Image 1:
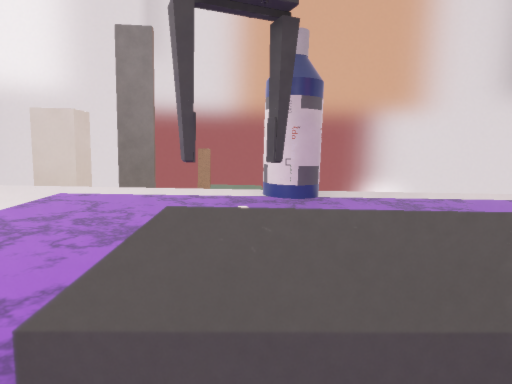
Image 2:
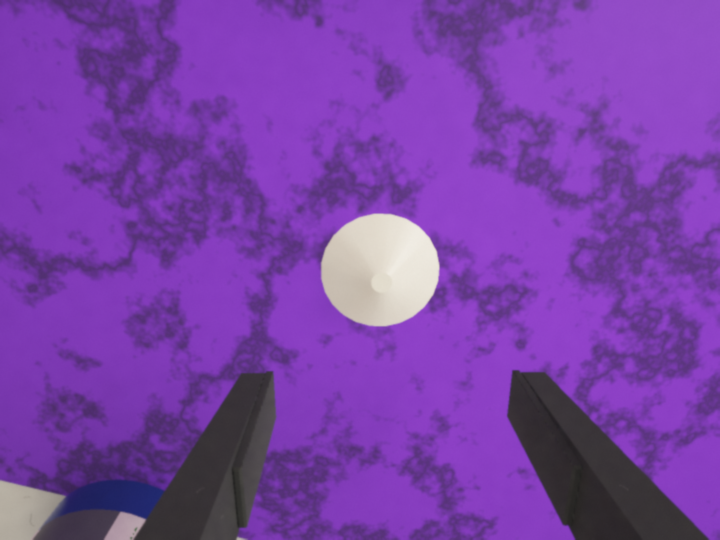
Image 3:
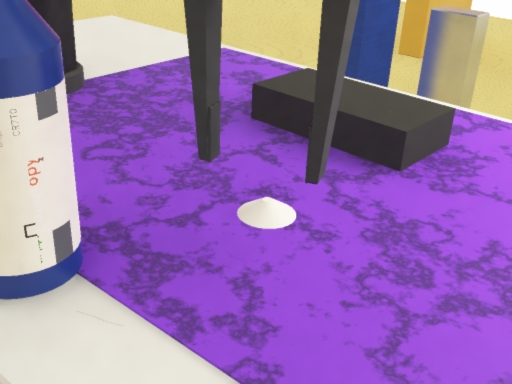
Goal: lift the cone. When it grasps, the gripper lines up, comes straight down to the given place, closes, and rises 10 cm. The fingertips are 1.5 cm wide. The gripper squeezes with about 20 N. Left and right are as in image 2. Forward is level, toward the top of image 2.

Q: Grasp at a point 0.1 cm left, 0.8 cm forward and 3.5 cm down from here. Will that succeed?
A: No.
